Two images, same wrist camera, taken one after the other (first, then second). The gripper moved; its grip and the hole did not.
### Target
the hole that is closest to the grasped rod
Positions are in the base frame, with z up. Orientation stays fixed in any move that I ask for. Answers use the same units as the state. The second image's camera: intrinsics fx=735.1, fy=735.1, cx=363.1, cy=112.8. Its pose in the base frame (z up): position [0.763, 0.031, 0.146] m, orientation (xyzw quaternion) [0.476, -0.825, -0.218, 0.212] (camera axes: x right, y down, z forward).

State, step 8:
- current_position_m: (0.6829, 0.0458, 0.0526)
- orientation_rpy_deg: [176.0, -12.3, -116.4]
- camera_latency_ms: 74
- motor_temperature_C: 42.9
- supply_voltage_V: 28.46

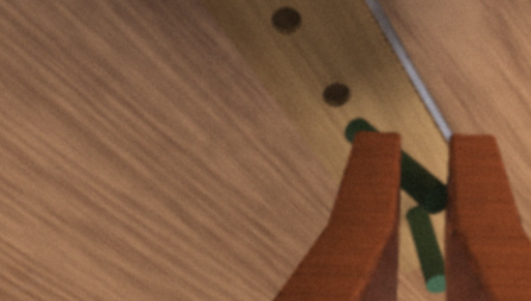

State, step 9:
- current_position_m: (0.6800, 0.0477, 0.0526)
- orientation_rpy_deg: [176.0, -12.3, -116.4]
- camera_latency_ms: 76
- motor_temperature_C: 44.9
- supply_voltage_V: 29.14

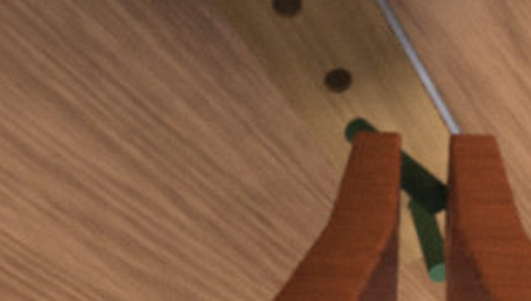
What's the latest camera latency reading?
76 ms
